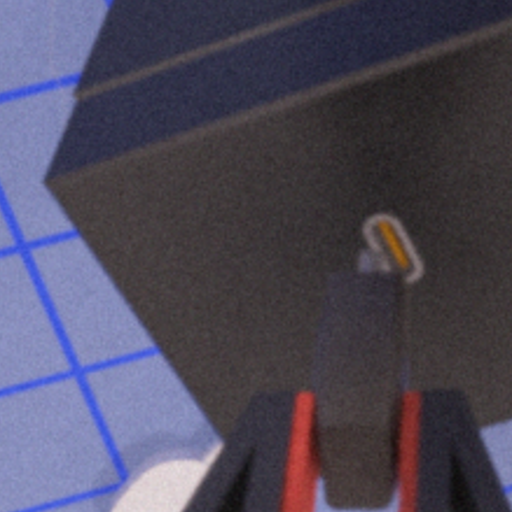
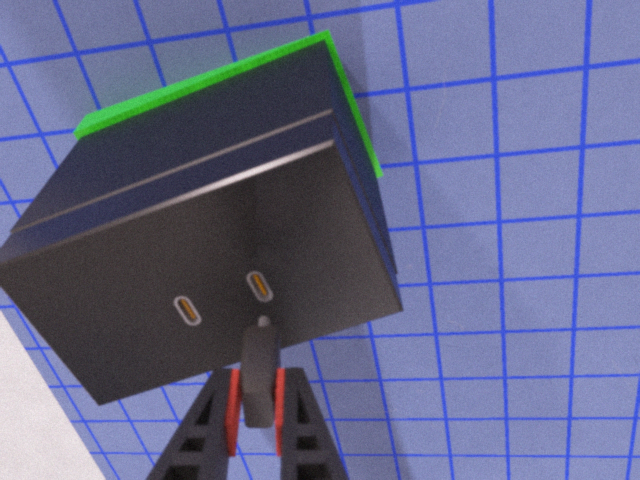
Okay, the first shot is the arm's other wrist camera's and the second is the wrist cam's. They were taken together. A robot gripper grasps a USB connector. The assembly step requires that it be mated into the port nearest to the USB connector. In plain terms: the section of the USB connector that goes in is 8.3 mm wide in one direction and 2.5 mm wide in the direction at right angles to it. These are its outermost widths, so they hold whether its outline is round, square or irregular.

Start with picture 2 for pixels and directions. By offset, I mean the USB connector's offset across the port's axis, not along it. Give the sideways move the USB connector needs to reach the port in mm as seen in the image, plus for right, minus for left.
-2 mm
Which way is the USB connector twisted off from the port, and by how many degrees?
Clockwise, 22°
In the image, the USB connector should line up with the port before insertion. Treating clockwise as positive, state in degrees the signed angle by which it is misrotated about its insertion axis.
+22°
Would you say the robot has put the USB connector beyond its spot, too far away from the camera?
Yes
